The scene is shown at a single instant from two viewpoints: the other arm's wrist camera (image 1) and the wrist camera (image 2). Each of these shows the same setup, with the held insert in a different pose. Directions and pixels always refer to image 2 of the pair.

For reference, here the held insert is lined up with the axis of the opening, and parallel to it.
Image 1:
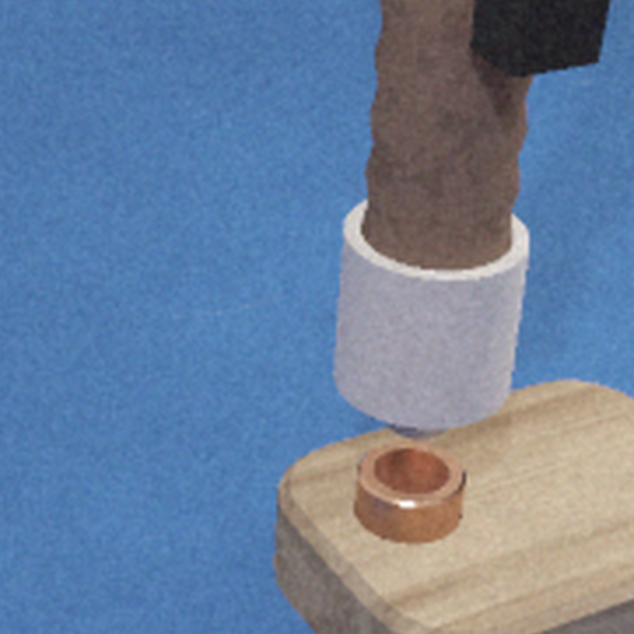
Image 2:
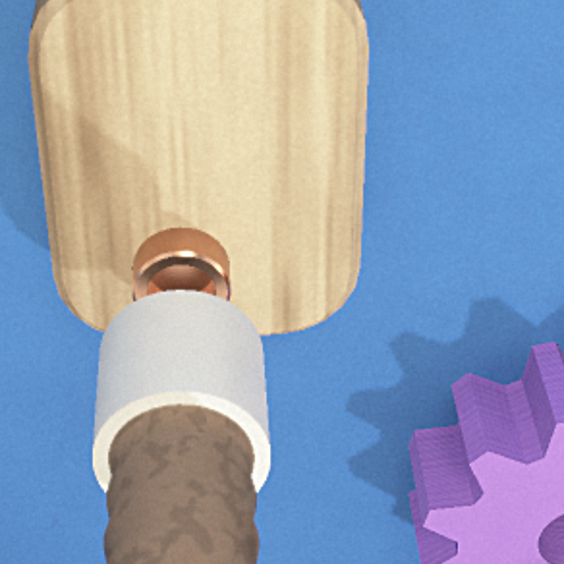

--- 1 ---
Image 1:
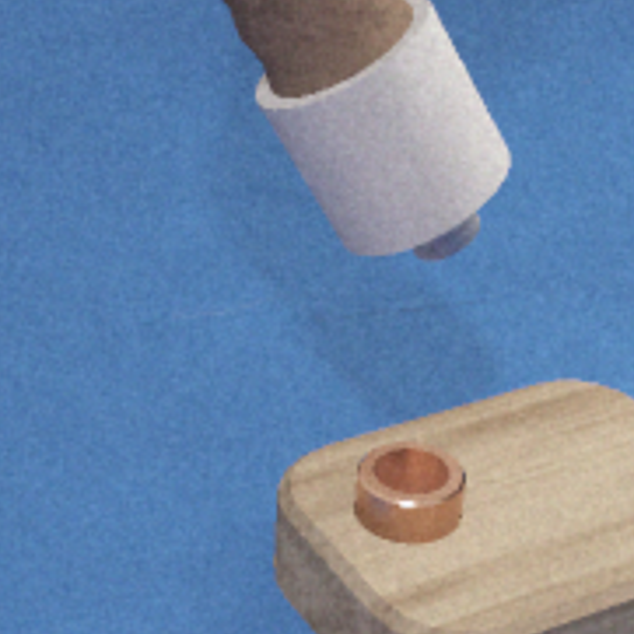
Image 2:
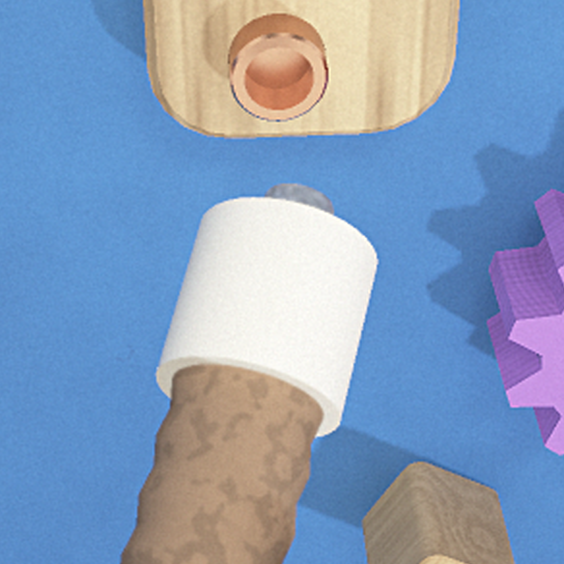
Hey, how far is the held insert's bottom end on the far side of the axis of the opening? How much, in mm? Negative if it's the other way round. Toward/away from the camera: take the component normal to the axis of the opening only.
-1.0
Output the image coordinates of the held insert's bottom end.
(299, 201)
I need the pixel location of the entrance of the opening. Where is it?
(279, 79)

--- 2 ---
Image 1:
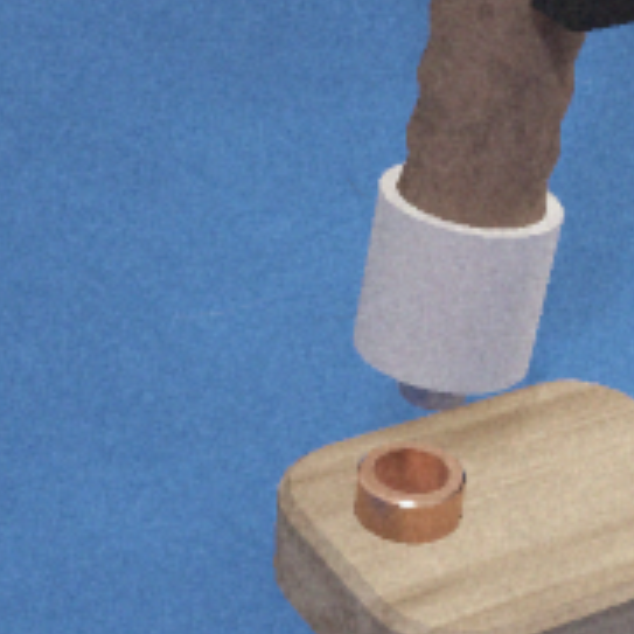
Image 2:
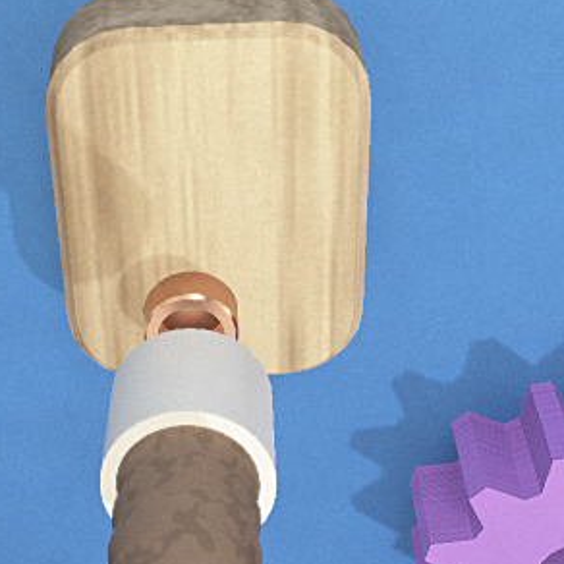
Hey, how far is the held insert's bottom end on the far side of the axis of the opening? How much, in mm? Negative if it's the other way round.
-1.4
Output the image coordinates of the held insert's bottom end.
(192, 374)
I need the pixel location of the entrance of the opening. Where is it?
(191, 335)

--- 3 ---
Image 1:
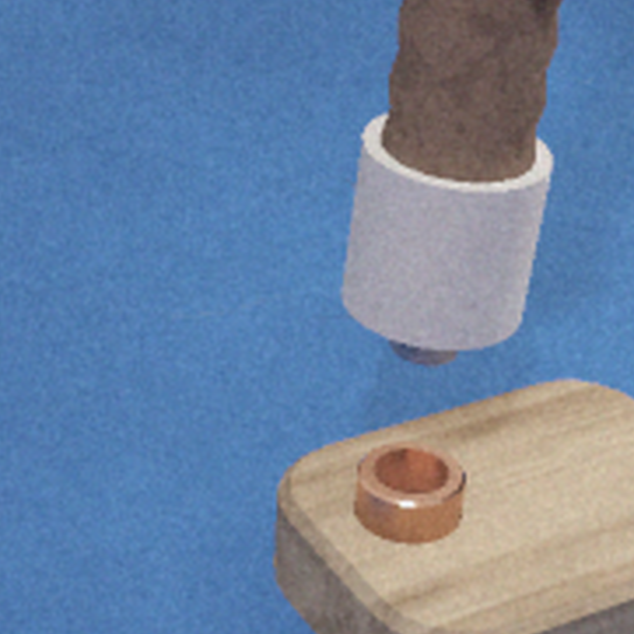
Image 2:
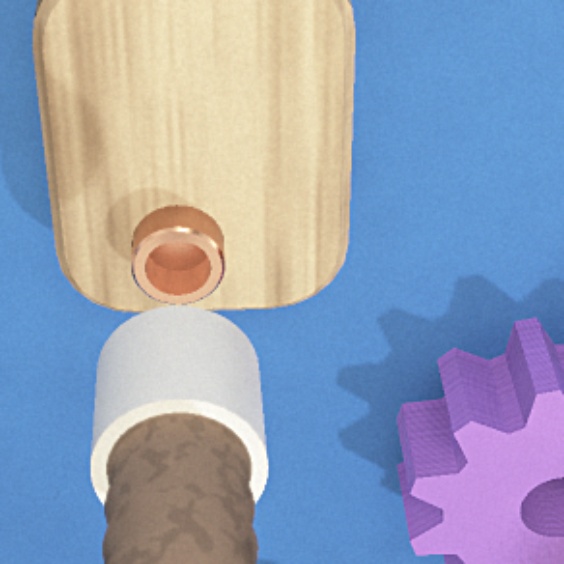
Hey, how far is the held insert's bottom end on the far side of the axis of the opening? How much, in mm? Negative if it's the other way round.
0.1
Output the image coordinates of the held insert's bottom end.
(177, 347)
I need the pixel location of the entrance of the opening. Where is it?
(177, 268)
